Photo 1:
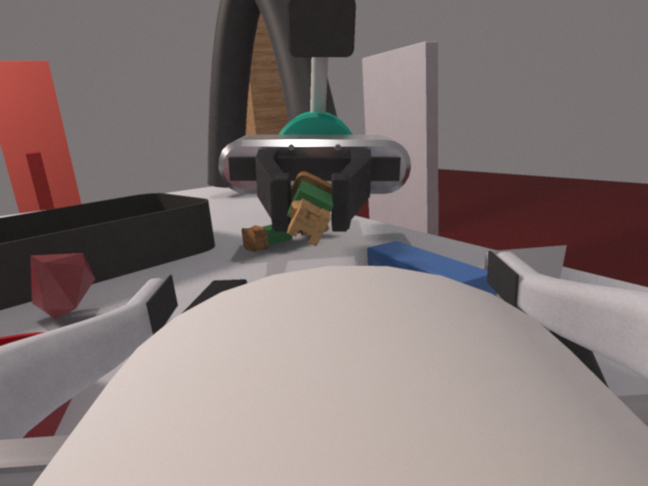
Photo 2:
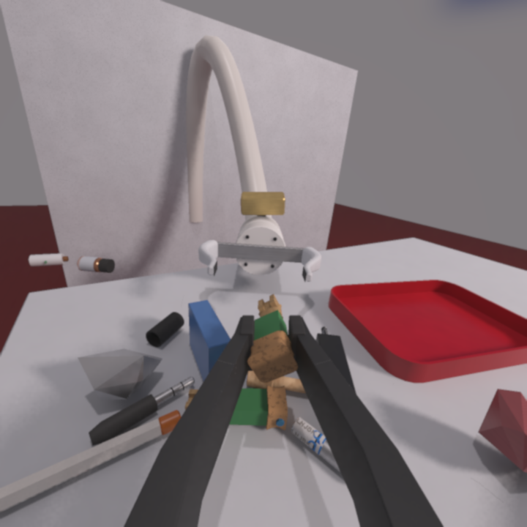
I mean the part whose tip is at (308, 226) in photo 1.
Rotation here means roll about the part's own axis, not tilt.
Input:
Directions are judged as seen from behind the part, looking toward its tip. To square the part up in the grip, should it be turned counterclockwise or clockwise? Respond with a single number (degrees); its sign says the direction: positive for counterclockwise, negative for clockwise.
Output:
-26
